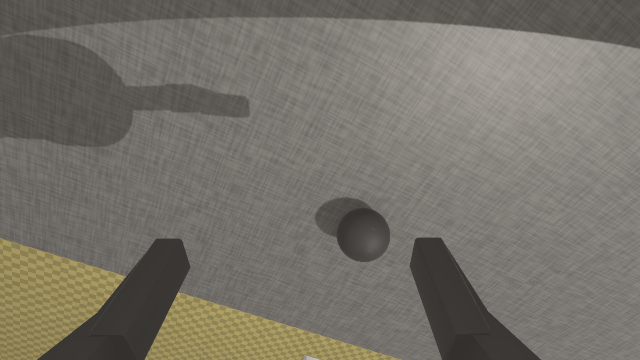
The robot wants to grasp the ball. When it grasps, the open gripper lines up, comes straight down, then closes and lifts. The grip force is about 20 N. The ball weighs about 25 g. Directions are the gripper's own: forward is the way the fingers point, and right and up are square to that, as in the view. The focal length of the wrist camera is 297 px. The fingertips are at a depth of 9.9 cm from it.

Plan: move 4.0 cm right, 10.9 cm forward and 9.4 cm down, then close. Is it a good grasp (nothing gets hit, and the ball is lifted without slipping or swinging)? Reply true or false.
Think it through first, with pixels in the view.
Open fingertips: (314, 242) and (407, 242)
Their height above the table: 2.5 cm
Way in: clear.
The fingers overlap it by 1.8 cm from their tips.
Width at the pads: 4.1 cm
Once gripped, the pads press on it about 10° from head-on.
Weight: about 25 g
Center of mass: (363, 234), 0.5 cm horizontally from the middle of where it's gripped
The pads can hold that.
Answer: true
